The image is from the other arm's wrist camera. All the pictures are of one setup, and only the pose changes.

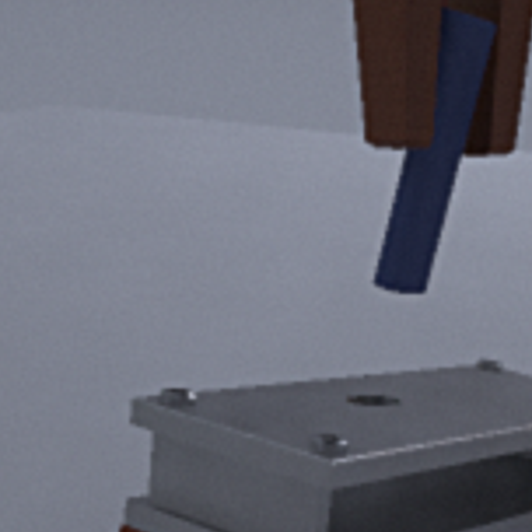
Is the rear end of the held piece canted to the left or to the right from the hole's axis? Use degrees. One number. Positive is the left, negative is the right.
-7

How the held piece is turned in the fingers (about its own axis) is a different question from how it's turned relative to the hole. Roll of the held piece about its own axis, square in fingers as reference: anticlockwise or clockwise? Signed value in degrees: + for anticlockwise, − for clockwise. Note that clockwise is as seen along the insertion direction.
14

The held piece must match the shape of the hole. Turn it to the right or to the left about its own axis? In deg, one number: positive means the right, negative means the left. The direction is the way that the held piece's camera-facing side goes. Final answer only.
1

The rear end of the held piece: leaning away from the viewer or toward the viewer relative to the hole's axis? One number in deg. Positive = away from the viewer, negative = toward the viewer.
-3

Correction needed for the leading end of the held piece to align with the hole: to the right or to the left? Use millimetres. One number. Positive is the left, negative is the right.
2.3

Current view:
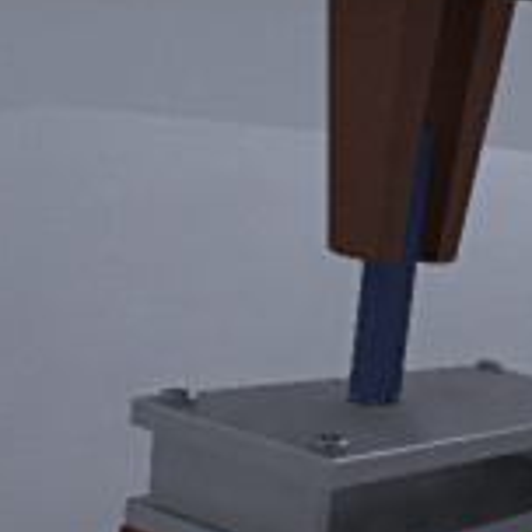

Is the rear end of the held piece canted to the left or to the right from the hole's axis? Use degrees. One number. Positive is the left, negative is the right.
0

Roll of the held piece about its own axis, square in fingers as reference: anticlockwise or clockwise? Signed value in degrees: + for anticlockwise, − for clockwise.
0

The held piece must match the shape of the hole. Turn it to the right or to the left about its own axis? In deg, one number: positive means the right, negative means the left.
0

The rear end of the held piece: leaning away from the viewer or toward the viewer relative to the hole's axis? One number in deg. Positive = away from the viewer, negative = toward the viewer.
0

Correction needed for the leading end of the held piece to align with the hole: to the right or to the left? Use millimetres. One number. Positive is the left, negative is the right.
0.0

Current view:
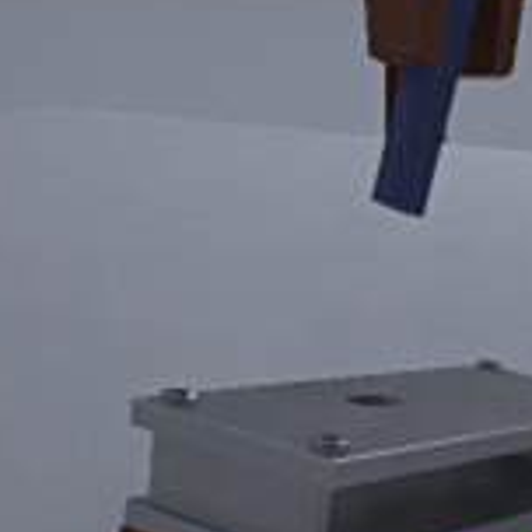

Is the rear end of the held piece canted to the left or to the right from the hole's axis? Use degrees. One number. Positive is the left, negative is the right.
-7

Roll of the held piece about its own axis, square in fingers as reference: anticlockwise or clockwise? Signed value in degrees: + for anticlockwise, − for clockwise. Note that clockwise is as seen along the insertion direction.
0

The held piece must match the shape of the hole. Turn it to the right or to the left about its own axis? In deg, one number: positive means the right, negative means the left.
3

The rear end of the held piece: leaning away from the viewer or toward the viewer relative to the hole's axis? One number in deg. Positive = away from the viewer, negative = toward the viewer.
10

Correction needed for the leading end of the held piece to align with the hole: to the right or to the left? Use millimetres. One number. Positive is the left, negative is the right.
0.2

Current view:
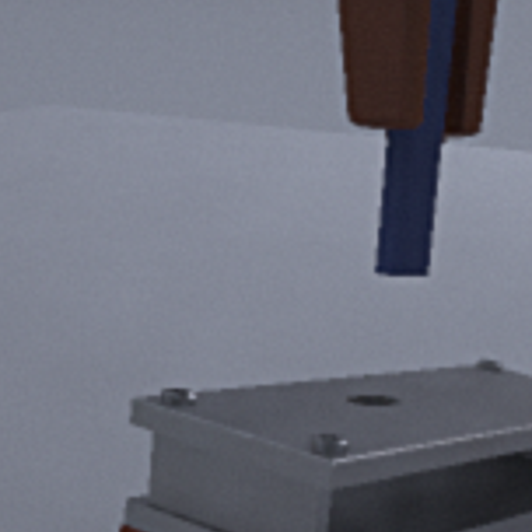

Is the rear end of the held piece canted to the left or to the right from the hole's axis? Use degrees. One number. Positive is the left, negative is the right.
1

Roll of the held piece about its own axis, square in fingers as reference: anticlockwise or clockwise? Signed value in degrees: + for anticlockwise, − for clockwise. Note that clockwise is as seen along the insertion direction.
-2

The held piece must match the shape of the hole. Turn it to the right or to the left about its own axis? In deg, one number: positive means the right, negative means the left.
2

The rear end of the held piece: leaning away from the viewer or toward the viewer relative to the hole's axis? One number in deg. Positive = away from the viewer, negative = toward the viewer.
-2

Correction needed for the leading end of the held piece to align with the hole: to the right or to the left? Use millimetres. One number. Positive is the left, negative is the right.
2.5
